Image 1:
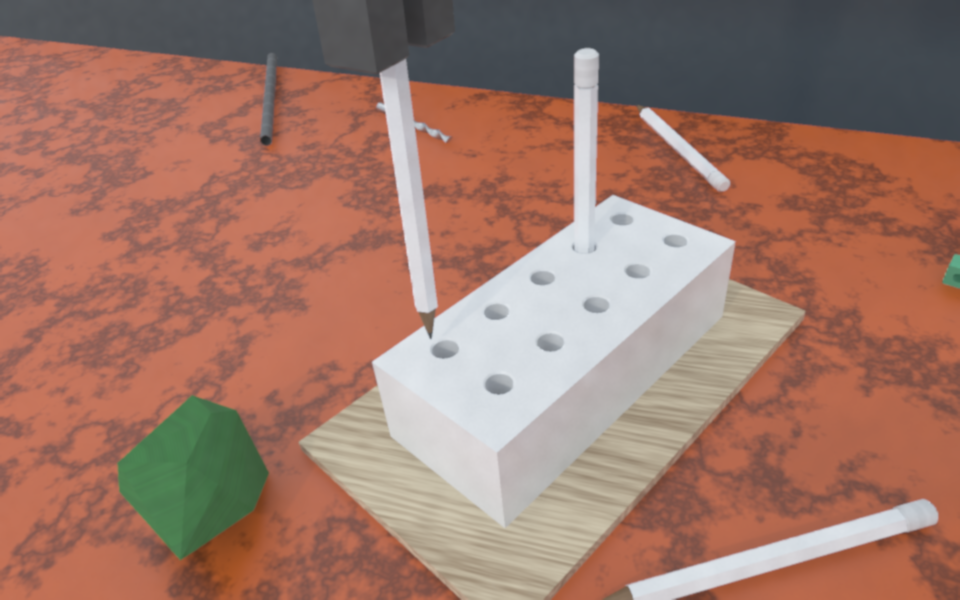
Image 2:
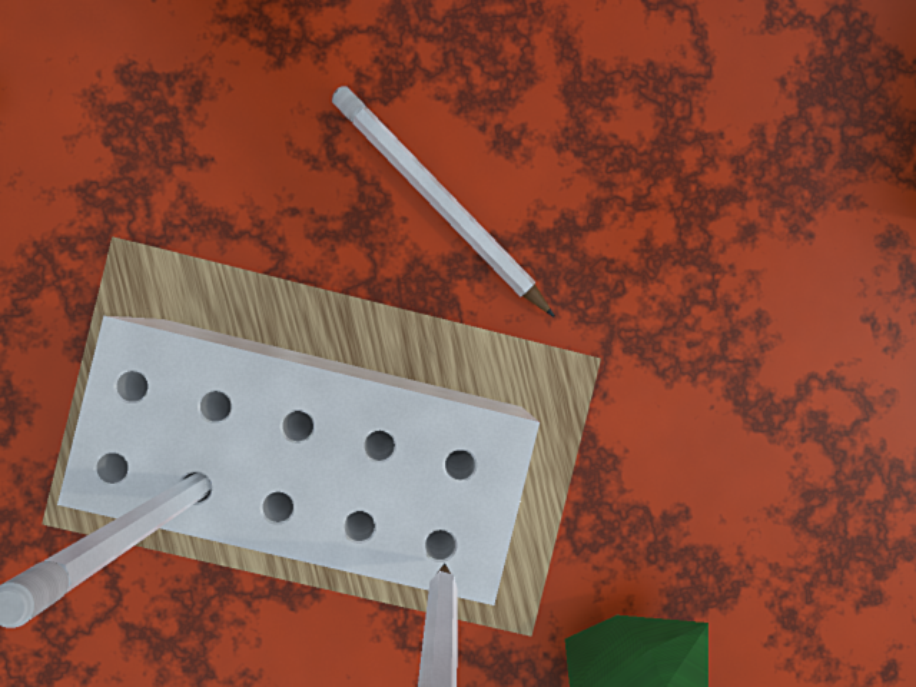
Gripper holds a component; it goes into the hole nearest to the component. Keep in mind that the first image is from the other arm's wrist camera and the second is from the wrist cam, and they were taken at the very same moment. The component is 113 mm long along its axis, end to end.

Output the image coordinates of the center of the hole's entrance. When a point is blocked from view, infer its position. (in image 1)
[445, 348]
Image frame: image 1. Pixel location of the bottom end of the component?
[430, 338]
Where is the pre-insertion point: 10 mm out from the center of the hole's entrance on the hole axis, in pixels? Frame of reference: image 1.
[441, 325]
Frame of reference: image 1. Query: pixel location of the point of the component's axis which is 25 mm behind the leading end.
[422, 278]
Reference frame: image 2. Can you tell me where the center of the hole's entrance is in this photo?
[440, 545]
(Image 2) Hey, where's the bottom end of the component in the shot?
[444, 564]
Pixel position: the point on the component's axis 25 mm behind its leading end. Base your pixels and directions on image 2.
[442, 602]
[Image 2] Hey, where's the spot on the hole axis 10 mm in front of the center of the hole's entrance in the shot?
[440, 558]
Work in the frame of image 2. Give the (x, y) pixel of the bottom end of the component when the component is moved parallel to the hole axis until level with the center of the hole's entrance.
[444, 560]
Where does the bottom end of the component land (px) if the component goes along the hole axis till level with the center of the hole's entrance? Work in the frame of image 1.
[432, 346]
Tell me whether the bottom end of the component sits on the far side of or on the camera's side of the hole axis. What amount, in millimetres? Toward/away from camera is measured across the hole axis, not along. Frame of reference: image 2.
4.4 mm to the far side
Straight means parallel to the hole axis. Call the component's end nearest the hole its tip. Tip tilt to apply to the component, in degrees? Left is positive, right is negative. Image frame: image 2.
+2°
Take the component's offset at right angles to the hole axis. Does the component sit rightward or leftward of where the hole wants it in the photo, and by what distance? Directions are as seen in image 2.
Rightward, 1.2 mm
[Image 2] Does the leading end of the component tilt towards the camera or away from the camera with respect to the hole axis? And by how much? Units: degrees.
0°
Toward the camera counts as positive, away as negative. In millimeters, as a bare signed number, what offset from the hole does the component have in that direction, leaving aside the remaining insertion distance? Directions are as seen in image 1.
-1.8
